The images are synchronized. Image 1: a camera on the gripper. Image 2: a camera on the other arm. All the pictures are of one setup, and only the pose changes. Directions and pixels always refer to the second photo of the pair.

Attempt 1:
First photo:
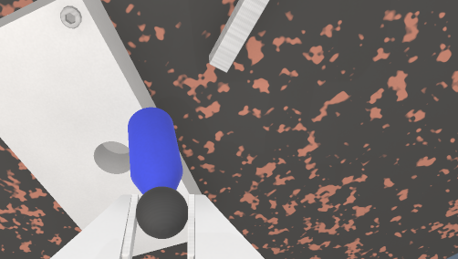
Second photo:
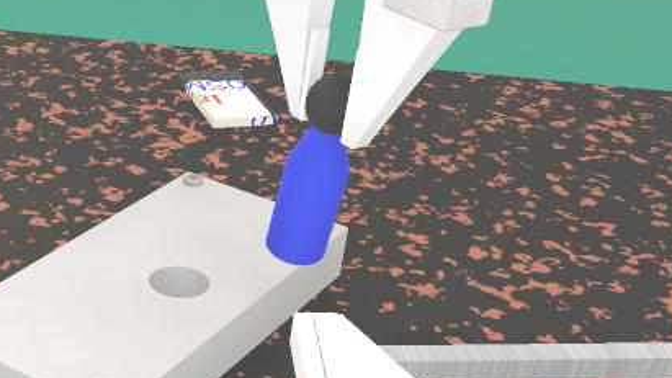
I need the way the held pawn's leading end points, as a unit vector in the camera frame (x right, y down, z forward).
[-0.11, 0.74, 0.67]

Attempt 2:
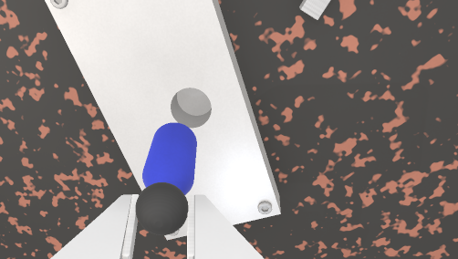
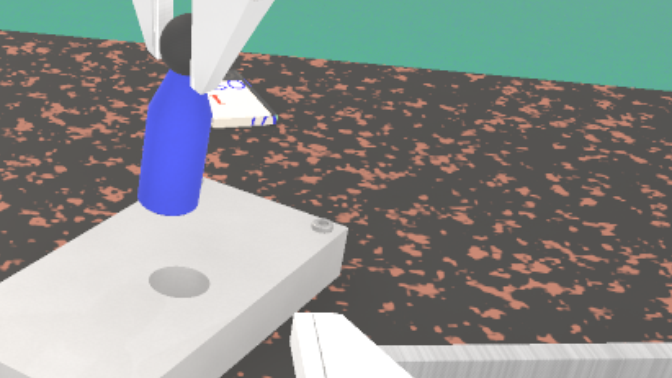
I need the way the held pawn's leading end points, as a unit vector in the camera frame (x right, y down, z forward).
[-0.09, 0.77, 0.63]

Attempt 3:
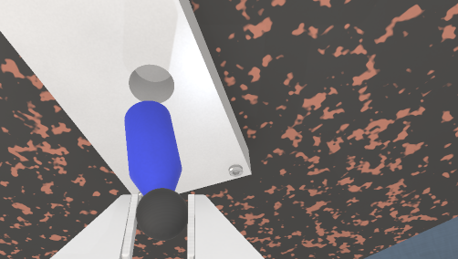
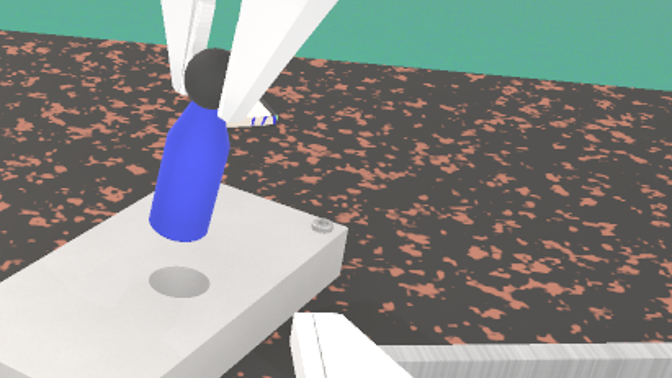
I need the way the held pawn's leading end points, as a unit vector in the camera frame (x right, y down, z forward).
[-0.16, 0.74, 0.66]

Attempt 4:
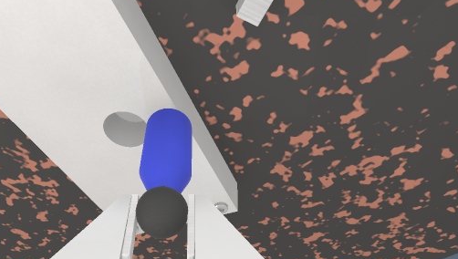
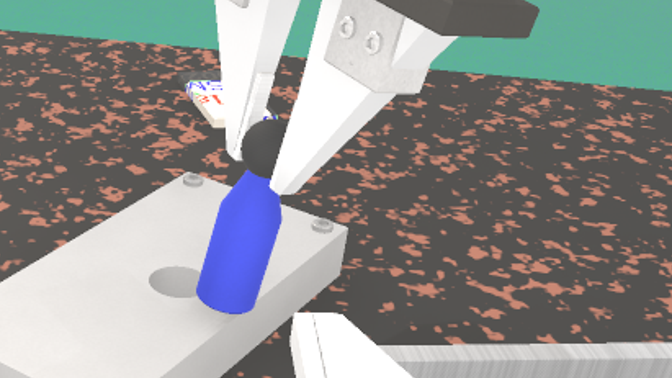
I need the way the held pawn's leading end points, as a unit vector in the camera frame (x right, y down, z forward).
[-0.20, 0.82, 0.53]
